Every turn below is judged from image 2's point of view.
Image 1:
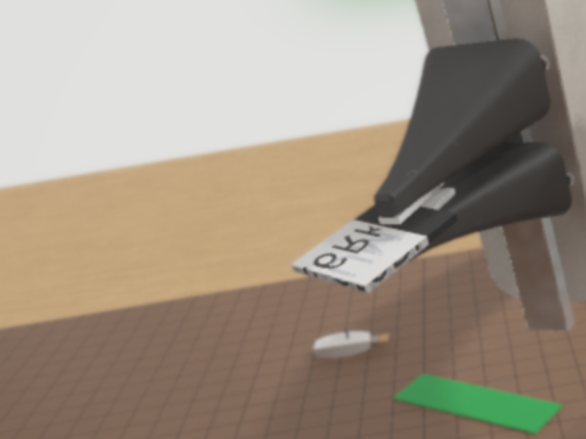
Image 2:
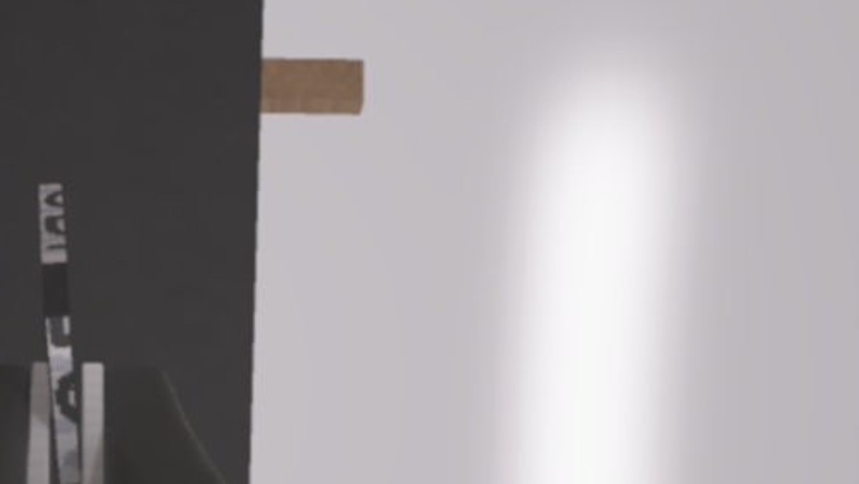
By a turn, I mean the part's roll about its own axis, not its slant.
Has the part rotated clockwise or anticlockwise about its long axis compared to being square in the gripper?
anticlockwise
